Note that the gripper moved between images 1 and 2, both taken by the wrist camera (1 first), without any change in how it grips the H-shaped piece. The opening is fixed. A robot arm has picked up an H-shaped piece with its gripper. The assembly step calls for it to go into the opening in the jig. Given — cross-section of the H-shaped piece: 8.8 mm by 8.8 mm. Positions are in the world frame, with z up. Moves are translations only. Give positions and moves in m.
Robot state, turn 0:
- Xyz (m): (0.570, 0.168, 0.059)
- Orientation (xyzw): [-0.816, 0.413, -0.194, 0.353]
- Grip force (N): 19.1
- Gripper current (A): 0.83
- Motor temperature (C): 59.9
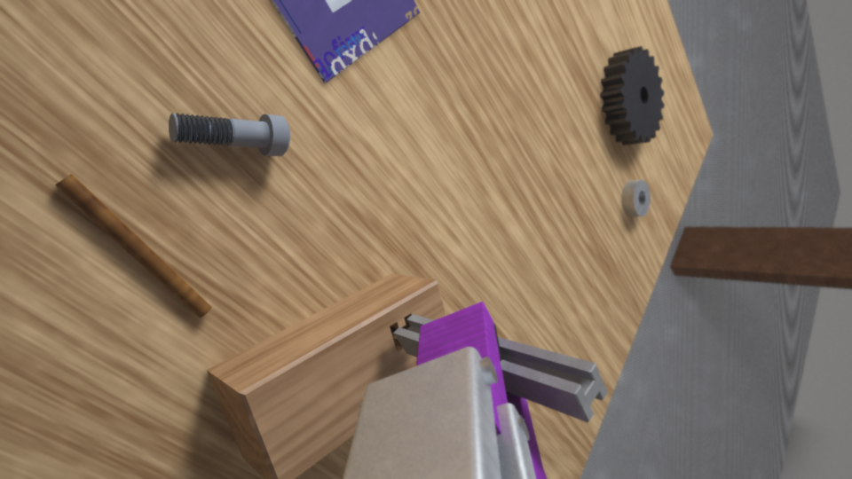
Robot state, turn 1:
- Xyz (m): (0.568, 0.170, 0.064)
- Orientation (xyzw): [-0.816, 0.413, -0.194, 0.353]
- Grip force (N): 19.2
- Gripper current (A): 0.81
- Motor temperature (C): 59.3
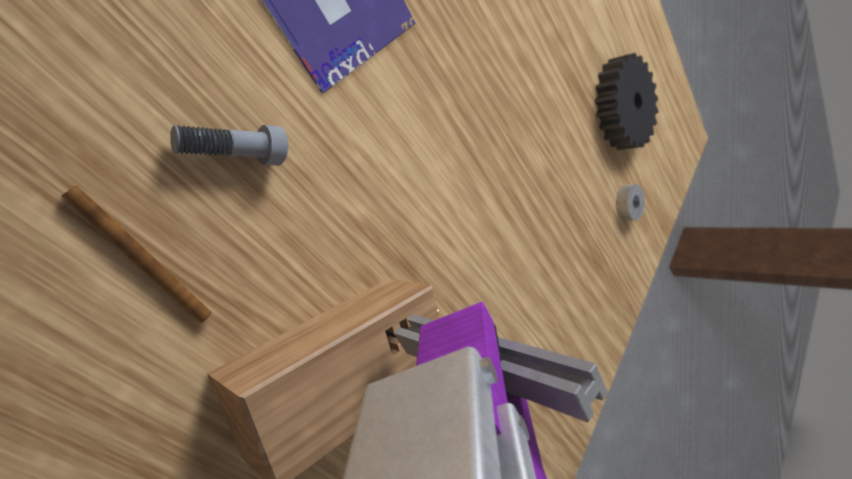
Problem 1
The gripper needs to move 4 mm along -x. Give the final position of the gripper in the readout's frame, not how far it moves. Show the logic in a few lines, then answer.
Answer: Now at (0.568, 0.170, 0.064)
Move by (-0.004, 0.000, 0.000)
x: 0.568 - 0.004 = 0.564
y: 0.170 + 0.000 = 0.170
z: 0.064 + 0.000 = 0.064
Final answer: (0.564, 0.170, 0.064)
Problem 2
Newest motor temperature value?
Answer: 59.3 C
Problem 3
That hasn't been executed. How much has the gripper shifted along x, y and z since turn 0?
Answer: (-0.002, 0.002, 0.005)
